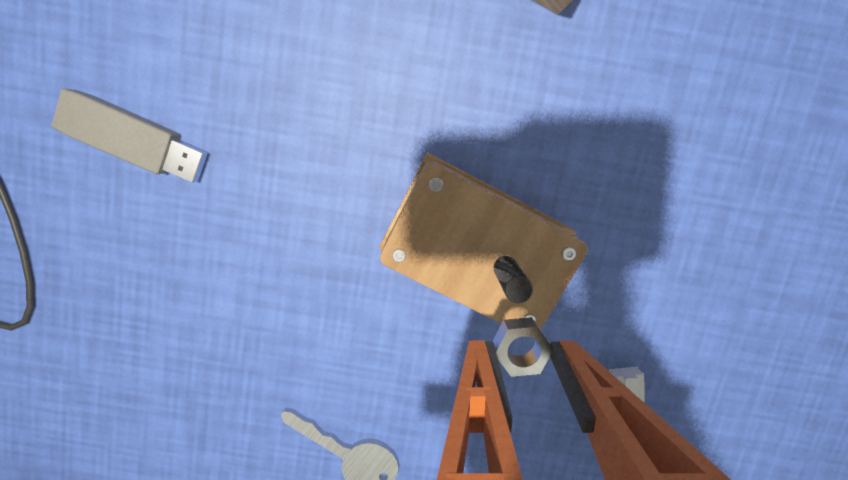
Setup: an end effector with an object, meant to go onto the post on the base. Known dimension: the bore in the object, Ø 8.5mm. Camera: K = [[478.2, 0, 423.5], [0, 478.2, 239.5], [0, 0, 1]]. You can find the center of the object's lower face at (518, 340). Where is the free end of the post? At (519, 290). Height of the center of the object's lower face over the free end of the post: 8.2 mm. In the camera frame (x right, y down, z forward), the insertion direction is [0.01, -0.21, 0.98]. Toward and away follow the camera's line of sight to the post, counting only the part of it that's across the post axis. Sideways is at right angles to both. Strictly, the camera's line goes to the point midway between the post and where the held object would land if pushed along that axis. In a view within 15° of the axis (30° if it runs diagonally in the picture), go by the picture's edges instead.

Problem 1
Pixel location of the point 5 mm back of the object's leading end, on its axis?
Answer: (522, 348)

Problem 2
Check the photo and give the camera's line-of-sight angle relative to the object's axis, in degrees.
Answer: 26.5

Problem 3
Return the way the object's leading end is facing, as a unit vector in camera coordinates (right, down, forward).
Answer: [0.00, -0.21, 0.98]

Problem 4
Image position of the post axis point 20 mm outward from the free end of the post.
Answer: (534, 317)

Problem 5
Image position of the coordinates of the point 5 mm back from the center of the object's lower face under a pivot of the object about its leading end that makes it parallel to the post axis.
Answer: (522, 348)

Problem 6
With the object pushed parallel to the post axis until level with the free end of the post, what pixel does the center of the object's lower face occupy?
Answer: (513, 328)

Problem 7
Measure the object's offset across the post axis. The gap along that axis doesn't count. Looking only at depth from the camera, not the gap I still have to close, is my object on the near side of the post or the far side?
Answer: It's on the far side.

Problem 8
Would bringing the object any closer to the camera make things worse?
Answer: No

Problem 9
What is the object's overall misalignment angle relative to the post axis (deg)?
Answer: 0.4
